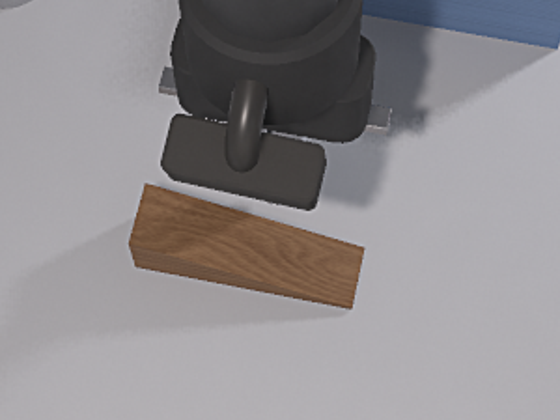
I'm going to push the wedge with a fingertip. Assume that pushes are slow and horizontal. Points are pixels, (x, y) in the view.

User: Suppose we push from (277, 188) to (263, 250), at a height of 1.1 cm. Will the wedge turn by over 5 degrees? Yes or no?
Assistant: Yes
